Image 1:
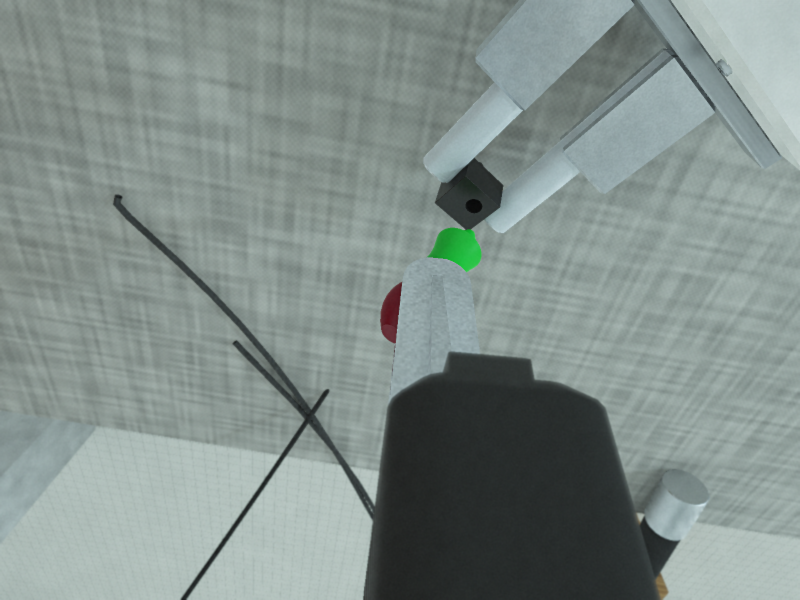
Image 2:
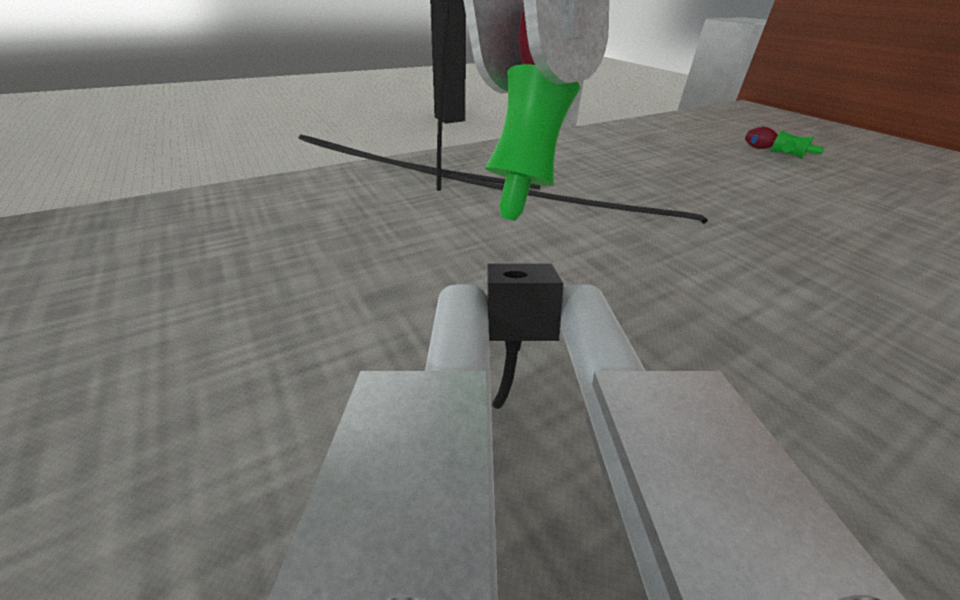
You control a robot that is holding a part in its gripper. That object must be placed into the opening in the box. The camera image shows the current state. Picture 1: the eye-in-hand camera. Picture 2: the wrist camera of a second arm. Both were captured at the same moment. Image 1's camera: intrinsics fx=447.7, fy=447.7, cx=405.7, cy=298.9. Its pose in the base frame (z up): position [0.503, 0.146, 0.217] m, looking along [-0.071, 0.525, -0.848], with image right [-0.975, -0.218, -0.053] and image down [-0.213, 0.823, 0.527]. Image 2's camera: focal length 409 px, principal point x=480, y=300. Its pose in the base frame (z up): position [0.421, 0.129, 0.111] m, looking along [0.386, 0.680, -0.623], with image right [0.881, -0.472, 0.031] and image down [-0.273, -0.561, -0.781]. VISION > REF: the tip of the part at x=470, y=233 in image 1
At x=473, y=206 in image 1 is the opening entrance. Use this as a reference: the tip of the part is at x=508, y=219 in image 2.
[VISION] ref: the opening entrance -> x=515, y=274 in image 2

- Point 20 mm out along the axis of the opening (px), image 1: x=466, y=237
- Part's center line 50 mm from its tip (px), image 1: x=403, y=320
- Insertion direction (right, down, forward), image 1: [0.23, -0.71, 0.67]
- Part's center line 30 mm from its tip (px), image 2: x=540, y=95
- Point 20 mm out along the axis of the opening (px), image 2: x=517, y=196
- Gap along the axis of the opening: 14.2 mm
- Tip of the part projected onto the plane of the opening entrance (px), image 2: x=507, y=272
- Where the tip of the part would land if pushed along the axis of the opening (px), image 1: x=475, y=211
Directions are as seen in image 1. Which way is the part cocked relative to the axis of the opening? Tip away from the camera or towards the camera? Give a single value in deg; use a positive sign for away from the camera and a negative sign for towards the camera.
1
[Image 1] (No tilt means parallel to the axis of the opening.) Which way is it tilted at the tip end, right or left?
right
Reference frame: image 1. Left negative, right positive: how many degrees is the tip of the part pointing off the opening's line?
17°
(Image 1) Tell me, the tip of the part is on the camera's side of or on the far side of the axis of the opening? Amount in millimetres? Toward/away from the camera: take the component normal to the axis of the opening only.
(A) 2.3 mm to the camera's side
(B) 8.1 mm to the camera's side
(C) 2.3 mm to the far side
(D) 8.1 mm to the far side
C
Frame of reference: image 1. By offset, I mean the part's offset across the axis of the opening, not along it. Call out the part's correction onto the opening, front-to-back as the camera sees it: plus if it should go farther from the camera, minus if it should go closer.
-2.3 mm
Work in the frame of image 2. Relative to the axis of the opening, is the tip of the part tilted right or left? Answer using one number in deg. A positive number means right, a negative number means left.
-13
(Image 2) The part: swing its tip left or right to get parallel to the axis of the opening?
Right
